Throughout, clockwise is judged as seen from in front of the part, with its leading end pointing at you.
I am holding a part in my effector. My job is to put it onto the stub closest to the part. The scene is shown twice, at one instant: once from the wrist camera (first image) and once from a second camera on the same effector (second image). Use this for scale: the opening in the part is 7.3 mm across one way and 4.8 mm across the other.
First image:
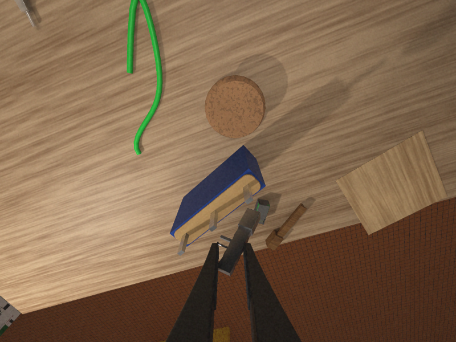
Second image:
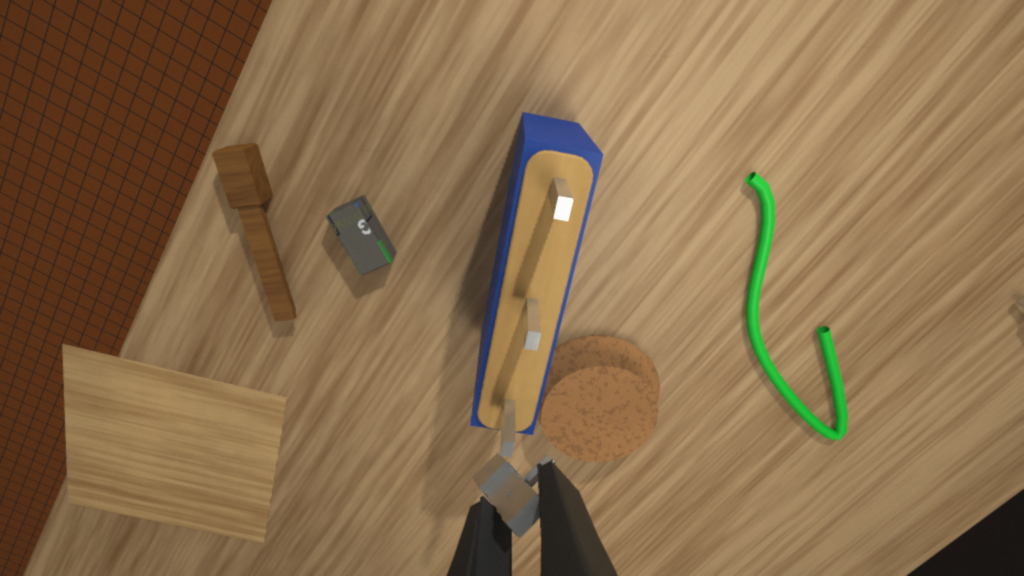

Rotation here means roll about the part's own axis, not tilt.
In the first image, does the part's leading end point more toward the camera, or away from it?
Away

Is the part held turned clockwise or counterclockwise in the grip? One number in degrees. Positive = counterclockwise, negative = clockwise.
-7
